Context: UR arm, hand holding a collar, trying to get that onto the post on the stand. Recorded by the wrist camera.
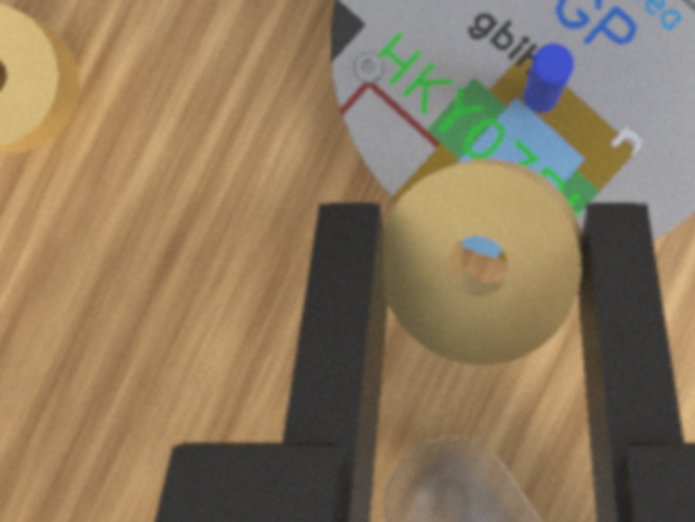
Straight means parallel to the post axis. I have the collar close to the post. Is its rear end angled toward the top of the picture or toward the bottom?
Bottom
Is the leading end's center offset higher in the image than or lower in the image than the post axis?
lower
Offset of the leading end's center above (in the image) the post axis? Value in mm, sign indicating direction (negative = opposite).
-32
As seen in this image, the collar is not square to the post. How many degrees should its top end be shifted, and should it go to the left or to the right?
10 degrees, to the right
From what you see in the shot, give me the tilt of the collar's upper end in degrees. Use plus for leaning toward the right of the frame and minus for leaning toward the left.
-10°
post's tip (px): (553, 63)
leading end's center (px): (488, 254)
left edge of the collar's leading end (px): (396, 251)
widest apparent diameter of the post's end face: 36 px
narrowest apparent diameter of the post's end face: 36 px
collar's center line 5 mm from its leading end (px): (483, 260)
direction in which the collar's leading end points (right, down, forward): [0.17, -0.17, 0.97]
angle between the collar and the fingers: 43 degrees
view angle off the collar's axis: 14 degrees
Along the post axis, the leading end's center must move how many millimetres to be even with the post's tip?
Hard to tell from nearly end-on: about 0 to 13 mm. A side view would settle it.
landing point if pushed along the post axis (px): (488, 253)
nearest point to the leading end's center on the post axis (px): (557, 55)
